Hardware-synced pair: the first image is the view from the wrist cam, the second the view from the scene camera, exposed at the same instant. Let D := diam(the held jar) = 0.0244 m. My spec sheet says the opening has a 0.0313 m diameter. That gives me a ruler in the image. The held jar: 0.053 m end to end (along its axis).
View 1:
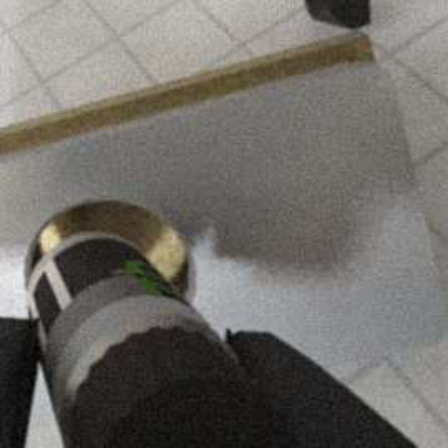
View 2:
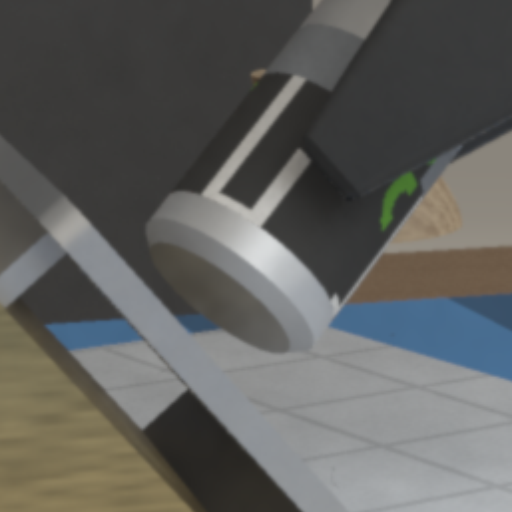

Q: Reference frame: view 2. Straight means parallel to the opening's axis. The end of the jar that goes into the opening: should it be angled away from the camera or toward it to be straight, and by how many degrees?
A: Away from the camera, 14°
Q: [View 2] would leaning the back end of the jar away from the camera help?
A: no
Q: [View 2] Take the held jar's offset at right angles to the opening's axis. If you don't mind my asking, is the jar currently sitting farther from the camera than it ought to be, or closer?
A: closer
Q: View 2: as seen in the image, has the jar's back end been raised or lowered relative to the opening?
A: it's been raised.
